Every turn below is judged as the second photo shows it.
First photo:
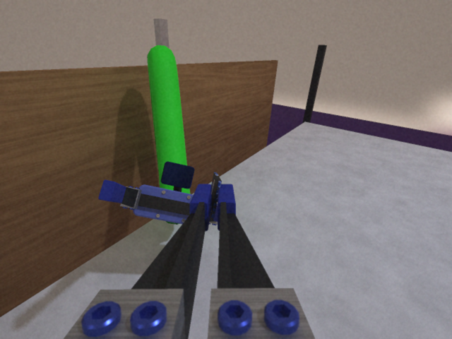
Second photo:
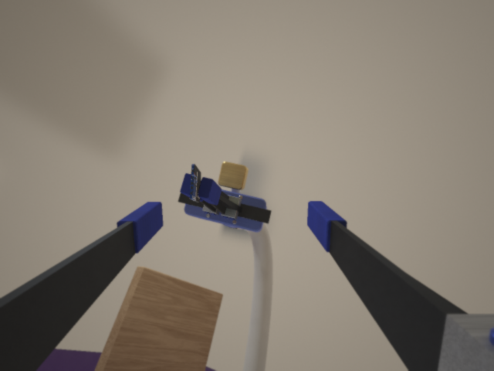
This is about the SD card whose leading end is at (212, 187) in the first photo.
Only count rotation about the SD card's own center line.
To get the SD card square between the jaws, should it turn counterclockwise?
No
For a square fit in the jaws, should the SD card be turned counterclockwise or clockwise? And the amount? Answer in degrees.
12° clockwise
